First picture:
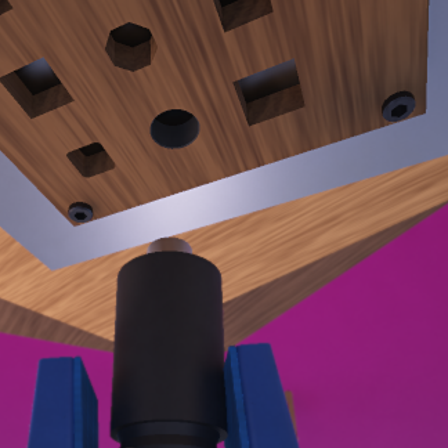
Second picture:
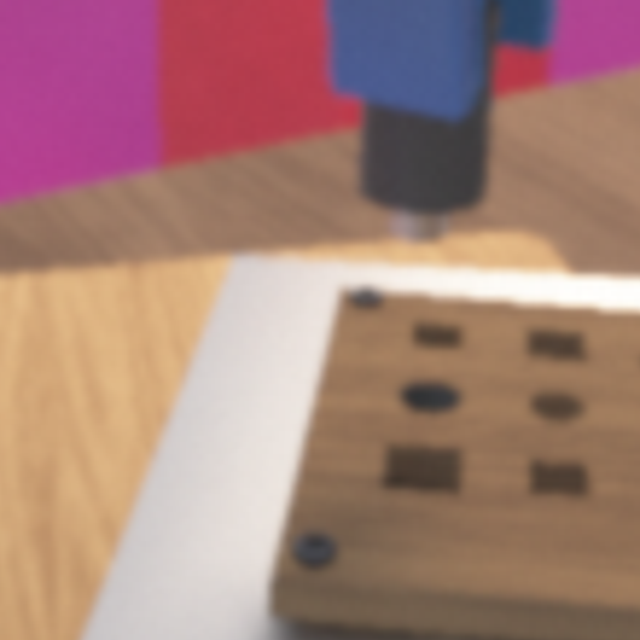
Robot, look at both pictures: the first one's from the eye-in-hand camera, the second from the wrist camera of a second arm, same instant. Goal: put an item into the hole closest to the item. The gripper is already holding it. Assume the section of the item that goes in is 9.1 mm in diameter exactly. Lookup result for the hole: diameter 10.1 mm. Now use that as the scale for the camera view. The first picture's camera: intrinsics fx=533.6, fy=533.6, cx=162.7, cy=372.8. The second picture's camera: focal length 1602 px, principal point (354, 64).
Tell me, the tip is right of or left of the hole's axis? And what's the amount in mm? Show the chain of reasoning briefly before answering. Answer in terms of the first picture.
Tip at (169, 250), hole at (174, 129)
Gap along the axis ≈ 27.3 mm
Pushed straight in, it lands at (165, 145)
Its miss has a component of 10.6 px left
Scale that way ≈ 4.64 px/mm
Offset = 10.6 / 4.64 = 2.3 mm
=> left, 2.3 mm
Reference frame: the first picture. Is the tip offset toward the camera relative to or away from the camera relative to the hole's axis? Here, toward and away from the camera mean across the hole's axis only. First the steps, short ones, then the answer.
The first picture: tip at (169, 250), hole at (174, 129)
The second picture: tip at (419, 233), hole at (430, 397)
Let g be the gap along the axis, d the offset away from the first picture's camera, and s the offset to the right in the first picture
s ≈ -2.3 mm
In the first picture it looks 21.8 mm out along the axis: 0.69 g + 0.72 d + 0.01 s = 21.8
In the second picture it looks -2.9 mm across the axis (right is positive): -0.92 d - 0.39 s = -2.9
Solving: g = 27.3 mm, d = 4.1 mm
=> away
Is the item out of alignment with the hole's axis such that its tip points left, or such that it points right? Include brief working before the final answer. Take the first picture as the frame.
Tip at (169, 250)
30 mm back along its center line: (168, 391)
If it were straight, that would be at (175, 390)
The difference has a component of 6.8 px left
At about 5.58 px/mm, that's 6.8 / 5.58 = 1.2 mm
Its tail end leans asin(1.2 / 30) = 2° that way, so its tip points right
=> right
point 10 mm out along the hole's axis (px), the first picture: (176, 166)
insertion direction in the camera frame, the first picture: [-0.03, -0.93, 0.37]
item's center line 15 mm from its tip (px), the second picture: (424, 144)
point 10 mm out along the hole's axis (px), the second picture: (433, 342)
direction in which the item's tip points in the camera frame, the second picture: [-0.04, 0.95, 0.29]
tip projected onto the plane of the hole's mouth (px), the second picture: (413, 384)
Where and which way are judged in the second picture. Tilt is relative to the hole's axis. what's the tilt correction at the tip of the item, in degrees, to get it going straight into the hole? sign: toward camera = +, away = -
-2°
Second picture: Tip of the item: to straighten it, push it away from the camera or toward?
Away
